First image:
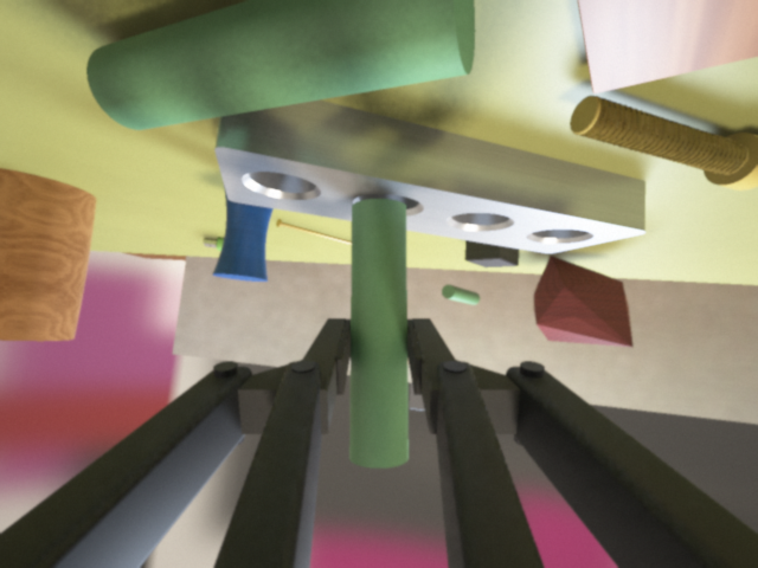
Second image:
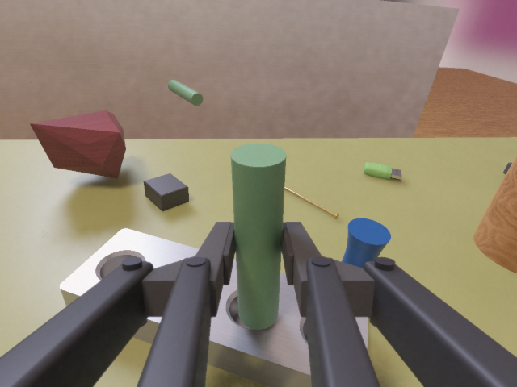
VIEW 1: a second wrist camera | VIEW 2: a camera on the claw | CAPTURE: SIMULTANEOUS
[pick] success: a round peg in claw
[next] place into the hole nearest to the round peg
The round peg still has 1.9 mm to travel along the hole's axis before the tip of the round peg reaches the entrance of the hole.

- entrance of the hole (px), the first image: x=388, y=206
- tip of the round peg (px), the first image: x=378, y=207
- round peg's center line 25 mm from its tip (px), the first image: x=378, y=291
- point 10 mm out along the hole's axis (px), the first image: x=385, y=237
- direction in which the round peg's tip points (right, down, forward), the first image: [0.00, -0.99, 0.11]
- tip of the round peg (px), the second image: x=258, y=312
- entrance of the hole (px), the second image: x=251, y=306
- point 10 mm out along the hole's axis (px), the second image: x=253, y=290
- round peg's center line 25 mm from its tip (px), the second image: x=258, y=268
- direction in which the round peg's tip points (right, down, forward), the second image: [0.00, 0.85, 0.53]
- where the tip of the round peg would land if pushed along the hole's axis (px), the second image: x=258, y=315
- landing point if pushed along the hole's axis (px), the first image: x=379, y=201
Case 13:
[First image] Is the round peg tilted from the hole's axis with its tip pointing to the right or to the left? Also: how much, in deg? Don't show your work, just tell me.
5.0° left
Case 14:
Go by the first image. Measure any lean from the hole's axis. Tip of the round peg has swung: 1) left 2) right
1
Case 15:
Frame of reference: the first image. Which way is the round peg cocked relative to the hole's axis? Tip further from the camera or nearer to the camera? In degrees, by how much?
0.2° further
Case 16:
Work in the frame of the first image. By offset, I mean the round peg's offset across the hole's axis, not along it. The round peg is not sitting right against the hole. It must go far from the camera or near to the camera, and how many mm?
Far from the camera, by 4 mm.
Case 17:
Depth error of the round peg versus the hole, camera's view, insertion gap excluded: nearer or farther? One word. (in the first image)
nearer
